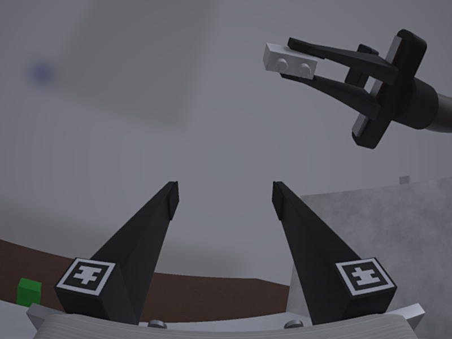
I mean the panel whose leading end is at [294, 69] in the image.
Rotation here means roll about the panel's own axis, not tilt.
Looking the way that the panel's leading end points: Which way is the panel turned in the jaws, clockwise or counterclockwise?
Clockwise
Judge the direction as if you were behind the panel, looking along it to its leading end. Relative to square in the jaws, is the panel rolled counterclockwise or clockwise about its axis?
Clockwise
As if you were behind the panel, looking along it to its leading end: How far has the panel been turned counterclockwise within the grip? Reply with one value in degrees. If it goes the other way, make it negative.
-4
